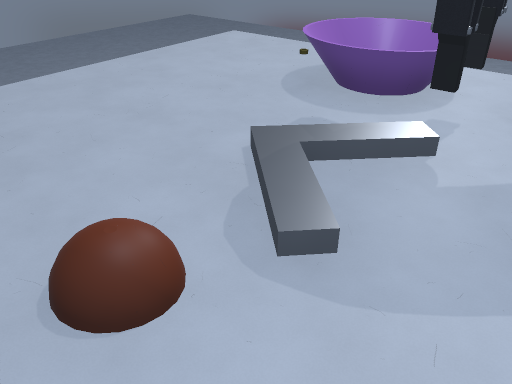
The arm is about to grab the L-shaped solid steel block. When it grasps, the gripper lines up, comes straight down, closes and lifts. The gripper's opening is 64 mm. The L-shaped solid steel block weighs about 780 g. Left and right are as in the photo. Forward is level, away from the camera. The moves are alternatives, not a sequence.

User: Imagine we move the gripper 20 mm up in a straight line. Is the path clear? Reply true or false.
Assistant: true

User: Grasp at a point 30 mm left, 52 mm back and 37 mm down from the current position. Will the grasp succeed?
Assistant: No

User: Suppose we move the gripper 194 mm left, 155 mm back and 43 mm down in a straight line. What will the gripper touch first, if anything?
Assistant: The L-shaped solid steel block
